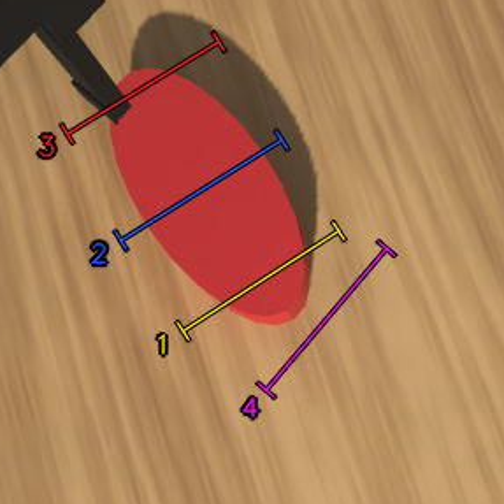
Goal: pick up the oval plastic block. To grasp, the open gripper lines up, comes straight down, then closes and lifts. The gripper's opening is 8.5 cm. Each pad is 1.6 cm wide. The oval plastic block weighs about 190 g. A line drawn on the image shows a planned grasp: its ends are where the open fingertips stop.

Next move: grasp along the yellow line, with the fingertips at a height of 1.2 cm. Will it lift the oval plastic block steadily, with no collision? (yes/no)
yes
